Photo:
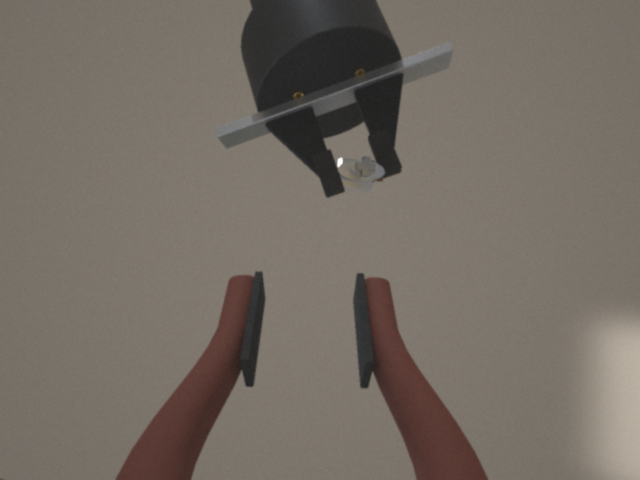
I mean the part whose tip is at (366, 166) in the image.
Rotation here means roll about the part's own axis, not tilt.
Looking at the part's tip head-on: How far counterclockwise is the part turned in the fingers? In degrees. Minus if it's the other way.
-24.1
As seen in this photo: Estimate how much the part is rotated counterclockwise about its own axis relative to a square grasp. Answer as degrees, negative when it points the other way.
-24.1
